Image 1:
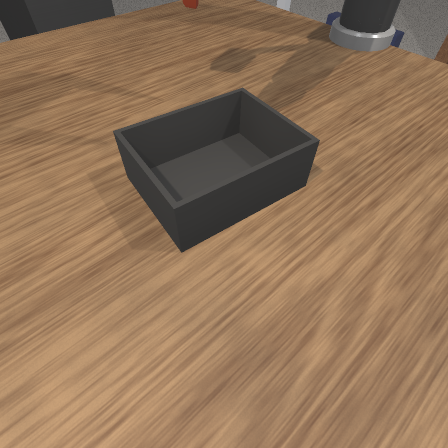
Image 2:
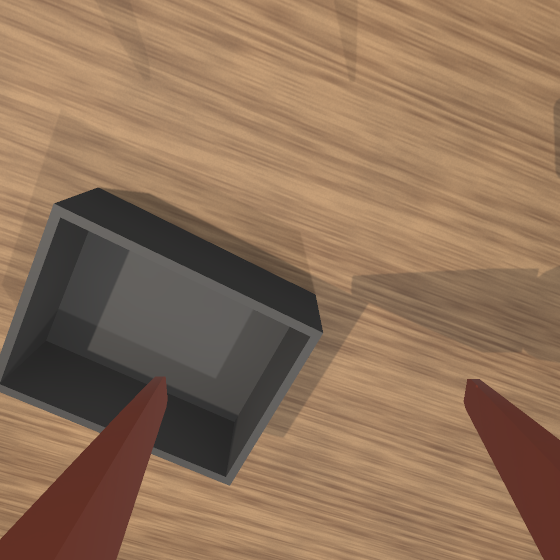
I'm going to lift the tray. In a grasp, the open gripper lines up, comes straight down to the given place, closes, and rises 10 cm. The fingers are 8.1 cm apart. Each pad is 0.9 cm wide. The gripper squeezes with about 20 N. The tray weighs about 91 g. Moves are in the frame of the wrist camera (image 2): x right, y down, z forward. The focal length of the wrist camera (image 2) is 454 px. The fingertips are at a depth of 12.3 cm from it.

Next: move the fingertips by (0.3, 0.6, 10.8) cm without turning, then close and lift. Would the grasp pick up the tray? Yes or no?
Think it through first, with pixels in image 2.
Open fingertips: (225, 350) and (384, 351)
Their height above the table: 1.3 cm
Way in: clear.
The fingers overlap it by 3.2 cm from their tips.
Width at the pads: 1.2 cm
Once gripped, the pads press on it head-on.
Weight: about 91 g
Center of mass: (167, 332), 6.0 cm horizontally from the middle of where it's gripped
The pads can hold that.
Answer: Yes

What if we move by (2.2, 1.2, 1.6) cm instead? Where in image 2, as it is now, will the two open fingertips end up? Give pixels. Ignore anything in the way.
(250, 415) and (514, 417)

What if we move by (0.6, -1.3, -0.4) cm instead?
(186, 340) and (494, 342)

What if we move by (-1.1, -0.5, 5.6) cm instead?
(174, 342) and (379, 344)

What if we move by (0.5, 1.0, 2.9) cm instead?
(204, 398) and (446, 400)
